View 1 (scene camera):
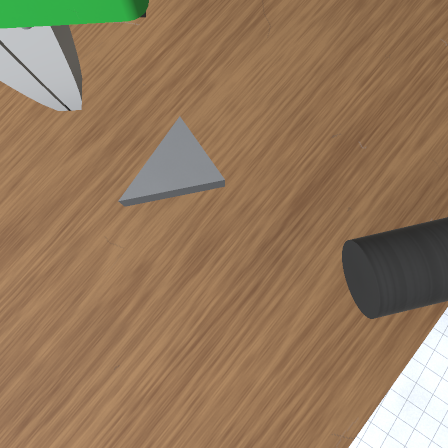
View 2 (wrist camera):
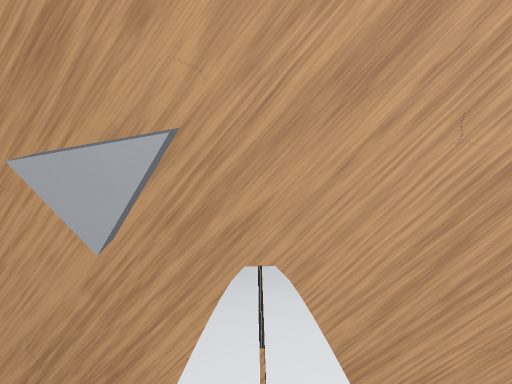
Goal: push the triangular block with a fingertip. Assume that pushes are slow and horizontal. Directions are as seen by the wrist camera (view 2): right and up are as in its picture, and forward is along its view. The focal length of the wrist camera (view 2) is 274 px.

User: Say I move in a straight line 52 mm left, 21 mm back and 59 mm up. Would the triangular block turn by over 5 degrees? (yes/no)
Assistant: yes

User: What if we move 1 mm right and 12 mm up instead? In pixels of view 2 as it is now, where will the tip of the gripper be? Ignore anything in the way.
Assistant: [261, 247]
